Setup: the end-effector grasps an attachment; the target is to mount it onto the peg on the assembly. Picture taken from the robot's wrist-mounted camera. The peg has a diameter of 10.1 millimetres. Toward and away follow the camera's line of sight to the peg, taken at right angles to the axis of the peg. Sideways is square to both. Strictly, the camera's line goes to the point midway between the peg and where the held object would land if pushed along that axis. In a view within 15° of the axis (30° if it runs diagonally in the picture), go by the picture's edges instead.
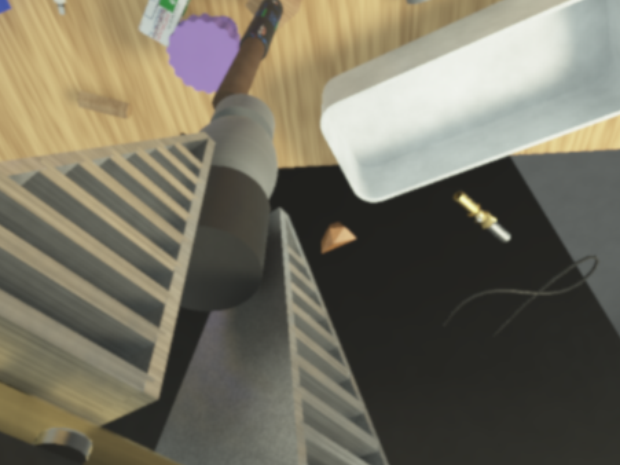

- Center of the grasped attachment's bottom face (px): [244, 122]
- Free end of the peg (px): [227, 105]
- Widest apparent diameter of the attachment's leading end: 63 px
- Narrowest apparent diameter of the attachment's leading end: 55 px
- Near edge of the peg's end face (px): [232, 92]
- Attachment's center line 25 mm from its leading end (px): [233, 159]
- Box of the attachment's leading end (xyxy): [213, 93, 274, 149]
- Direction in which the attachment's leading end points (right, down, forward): [-0.05, -0.58, 0.81]
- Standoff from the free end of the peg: 3.9 mm
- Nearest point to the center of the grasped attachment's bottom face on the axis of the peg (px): [224, 110]
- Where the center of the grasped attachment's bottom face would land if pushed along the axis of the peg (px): [246, 117]
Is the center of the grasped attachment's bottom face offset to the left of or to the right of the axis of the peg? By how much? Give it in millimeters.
7.3 mm right
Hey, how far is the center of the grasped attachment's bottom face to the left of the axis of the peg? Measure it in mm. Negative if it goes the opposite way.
-7.3
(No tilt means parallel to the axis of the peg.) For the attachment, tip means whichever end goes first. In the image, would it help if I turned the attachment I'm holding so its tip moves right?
Yes
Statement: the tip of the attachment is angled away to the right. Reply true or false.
false
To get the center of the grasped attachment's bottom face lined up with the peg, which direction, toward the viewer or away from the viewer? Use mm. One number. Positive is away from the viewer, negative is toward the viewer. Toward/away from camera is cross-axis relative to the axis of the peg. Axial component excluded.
-1.3
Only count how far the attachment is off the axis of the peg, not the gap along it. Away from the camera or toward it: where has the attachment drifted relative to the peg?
Away from it
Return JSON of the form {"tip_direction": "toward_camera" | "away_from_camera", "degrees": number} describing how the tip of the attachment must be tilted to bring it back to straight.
{"tip_direction": "toward_camera", "degrees": 3}
